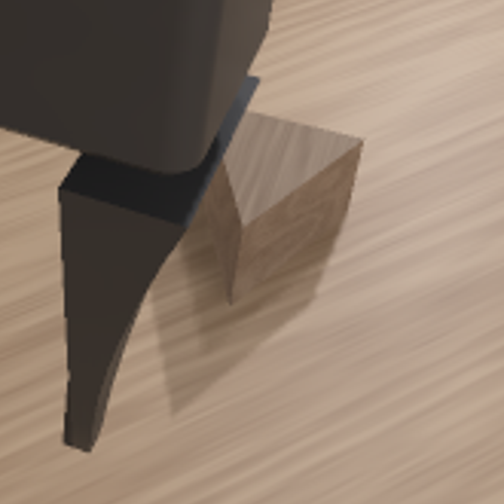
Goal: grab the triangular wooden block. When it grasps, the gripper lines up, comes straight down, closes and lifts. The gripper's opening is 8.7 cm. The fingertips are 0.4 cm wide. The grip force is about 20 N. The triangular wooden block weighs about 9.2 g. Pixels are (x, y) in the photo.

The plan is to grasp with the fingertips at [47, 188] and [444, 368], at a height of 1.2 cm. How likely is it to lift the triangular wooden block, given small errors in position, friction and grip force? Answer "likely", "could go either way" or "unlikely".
could go either way
